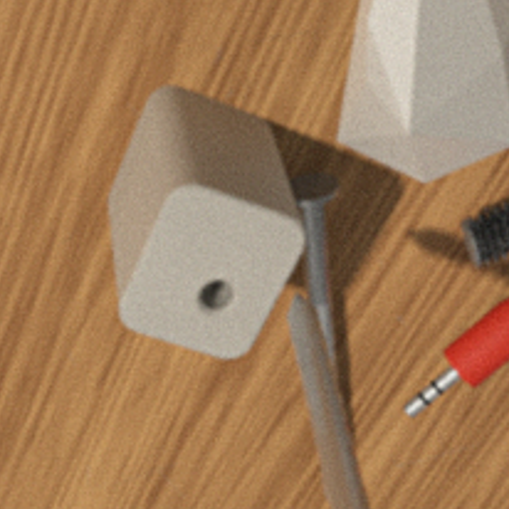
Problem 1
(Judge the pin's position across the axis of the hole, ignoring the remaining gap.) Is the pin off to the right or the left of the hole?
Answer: It's off to the right.

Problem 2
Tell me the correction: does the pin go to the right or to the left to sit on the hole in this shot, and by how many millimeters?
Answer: To the left, 12 millimeters

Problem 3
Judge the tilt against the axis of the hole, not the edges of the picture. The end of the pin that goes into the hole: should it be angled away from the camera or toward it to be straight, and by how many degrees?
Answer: Toward the camera, 3°

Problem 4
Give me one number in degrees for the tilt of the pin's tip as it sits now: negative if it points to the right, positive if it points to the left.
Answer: -2°

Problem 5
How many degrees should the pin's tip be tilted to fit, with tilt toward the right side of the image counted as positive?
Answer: -2°
